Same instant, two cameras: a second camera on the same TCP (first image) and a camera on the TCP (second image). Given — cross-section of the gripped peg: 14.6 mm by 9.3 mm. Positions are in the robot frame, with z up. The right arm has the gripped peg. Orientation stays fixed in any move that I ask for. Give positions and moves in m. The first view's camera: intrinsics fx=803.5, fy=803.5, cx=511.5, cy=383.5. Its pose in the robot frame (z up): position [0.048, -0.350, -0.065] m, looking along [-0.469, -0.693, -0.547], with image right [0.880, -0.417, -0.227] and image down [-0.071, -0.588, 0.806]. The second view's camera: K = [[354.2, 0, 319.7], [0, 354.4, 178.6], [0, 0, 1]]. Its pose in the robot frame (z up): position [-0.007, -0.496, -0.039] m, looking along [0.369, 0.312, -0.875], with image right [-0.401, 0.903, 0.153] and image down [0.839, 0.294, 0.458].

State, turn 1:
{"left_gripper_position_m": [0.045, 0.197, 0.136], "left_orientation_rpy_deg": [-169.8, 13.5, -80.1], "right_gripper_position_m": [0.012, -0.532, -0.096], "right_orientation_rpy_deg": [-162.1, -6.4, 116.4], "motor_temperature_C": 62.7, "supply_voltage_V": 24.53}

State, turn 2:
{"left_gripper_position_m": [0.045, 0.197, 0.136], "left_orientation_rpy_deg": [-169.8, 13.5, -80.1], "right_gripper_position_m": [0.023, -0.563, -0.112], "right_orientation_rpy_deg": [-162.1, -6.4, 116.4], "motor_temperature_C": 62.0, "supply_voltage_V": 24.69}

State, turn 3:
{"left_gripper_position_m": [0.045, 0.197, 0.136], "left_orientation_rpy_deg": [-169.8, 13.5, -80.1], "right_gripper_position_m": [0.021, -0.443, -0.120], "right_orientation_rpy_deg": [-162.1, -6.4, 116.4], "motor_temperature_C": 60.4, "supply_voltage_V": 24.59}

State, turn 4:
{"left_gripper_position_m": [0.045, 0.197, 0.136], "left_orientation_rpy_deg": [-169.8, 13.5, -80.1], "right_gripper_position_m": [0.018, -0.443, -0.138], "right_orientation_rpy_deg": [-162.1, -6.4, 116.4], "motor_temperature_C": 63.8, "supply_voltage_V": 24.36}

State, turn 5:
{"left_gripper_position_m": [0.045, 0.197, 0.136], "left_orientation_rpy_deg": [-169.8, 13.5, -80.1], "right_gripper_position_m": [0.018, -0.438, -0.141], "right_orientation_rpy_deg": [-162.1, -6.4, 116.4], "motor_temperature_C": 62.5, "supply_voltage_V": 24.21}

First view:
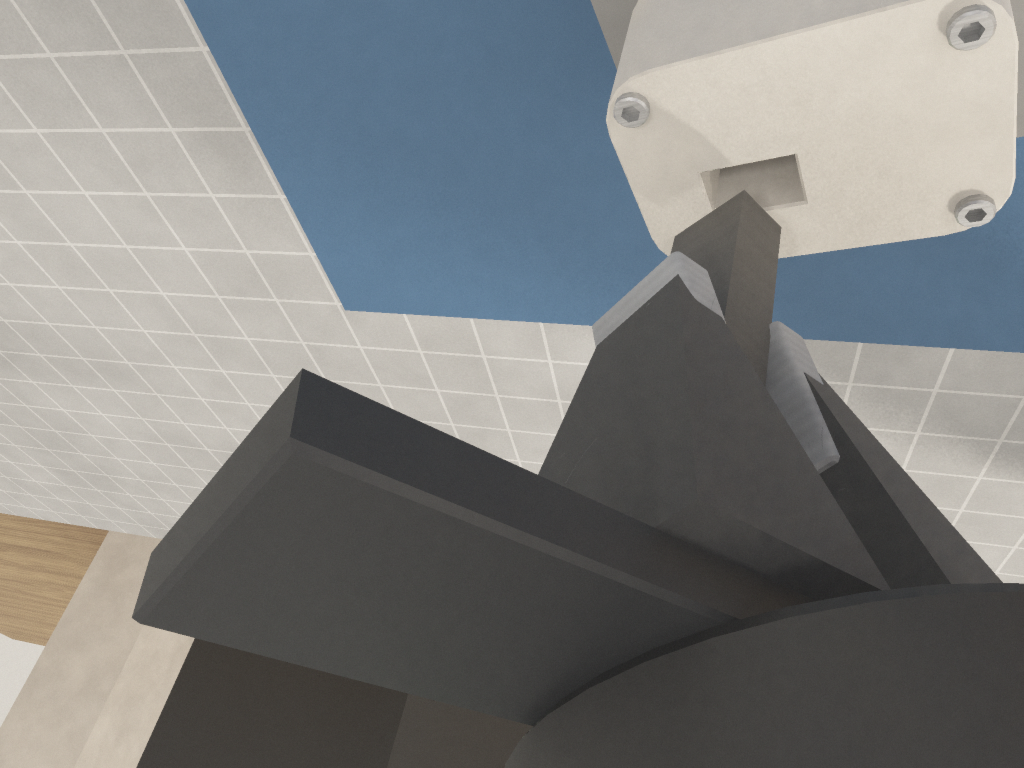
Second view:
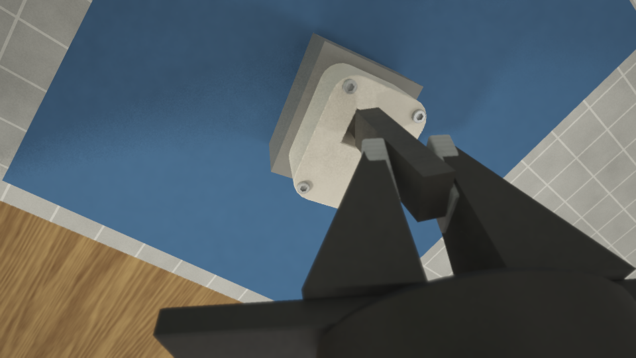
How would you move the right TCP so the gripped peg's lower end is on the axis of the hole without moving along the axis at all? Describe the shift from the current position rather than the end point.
[0.004, 0.001, 0.000]
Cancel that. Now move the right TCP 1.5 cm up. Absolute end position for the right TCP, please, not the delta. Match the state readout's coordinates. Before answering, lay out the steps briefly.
Now at [0.018, -0.438, -0.141]
Move by [0.000, 0.000, 0.015]
x: 0.018 + 0.000 = 0.018
y: -0.438 + 0.000 = -0.438
z: -0.141 + 0.015 = -0.126
Answer: [0.018, -0.438, -0.126]
